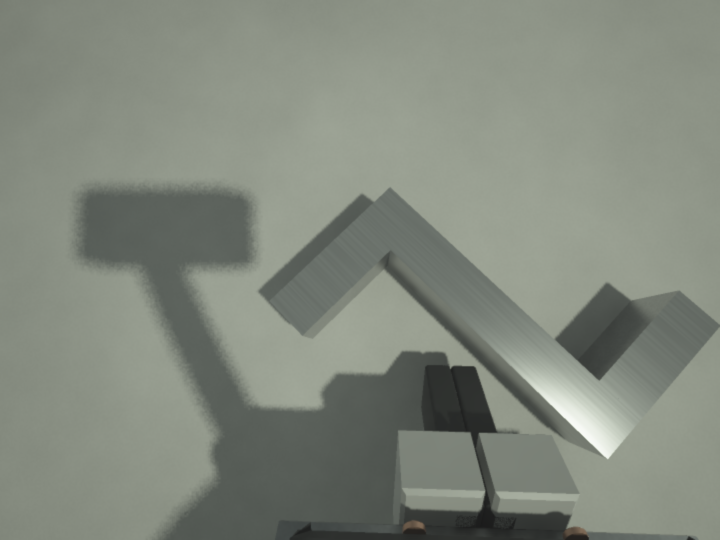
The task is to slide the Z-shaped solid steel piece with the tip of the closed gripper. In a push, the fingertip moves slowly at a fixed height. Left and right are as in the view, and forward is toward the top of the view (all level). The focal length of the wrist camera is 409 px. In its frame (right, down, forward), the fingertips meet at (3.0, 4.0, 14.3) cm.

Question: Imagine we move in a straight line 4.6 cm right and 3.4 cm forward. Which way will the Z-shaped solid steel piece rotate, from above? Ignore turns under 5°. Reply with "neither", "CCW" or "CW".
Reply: CCW
